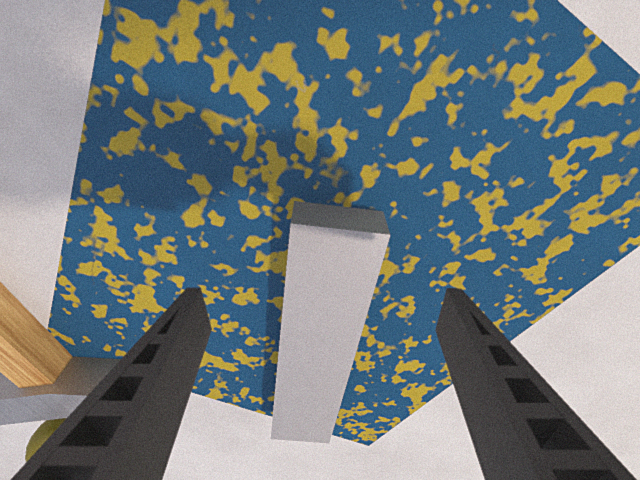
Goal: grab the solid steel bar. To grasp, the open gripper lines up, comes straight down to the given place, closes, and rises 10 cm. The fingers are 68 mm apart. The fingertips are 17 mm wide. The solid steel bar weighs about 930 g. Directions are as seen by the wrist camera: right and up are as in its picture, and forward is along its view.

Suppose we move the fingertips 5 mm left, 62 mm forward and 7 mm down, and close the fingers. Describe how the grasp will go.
It swings in the fingers, since they grip too far from its center of mass.

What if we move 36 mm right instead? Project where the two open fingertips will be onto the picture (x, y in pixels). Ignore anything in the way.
(329, 309) and (564, 310)

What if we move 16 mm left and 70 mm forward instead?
(221, 280) and (358, 280)
